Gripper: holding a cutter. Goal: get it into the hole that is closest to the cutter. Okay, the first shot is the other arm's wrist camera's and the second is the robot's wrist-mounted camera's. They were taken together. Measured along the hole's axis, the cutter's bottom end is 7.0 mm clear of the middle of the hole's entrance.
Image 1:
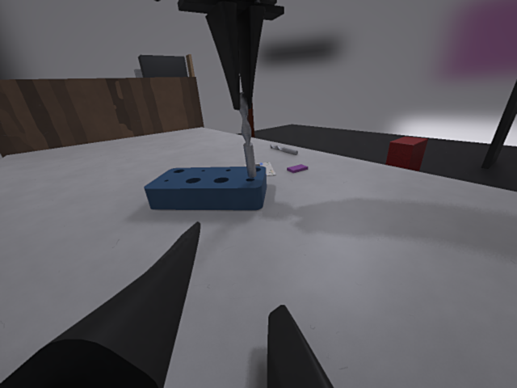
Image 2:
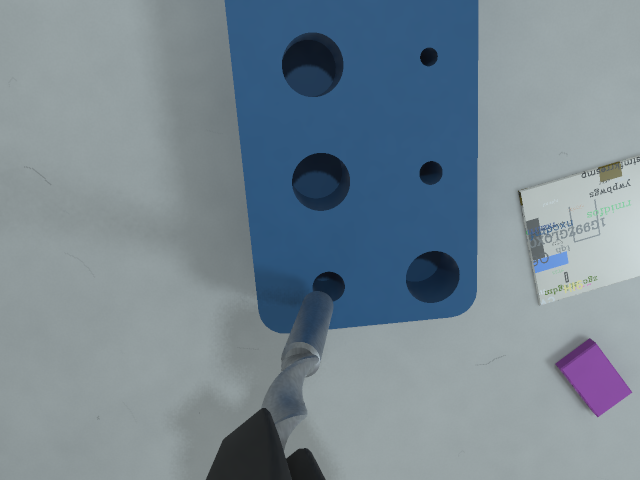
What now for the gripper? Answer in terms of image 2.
Swing the cutter's rear end 11° right and 3° farther from the camera, pivoting on its leading end. Move the cutter 5 mm right and 3 mm closer to the camera. Then push it straight in.
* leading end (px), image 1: (252, 176)
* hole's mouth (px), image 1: (250, 179)
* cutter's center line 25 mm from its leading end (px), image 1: (249, 158)
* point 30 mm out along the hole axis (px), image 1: (248, 157)
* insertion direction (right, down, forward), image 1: [0.06, 0.90, 0.42]
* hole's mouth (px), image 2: (328, 287)
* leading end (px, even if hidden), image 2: (318, 304)
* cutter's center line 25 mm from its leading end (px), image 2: (309, 333)
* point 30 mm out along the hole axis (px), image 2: (337, 318)
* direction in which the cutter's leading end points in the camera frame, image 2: [0.11, -0.25, 0.96]
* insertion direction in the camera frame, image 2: [-0.08, -0.26, 0.96]
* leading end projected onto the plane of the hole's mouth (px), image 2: (316, 297)
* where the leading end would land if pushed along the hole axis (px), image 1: (252, 181)

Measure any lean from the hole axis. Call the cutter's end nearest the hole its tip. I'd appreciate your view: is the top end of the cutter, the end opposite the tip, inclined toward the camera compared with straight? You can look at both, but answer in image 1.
Yes

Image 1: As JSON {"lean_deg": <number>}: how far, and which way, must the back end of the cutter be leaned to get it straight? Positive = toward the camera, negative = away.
{"lean_deg": -11}
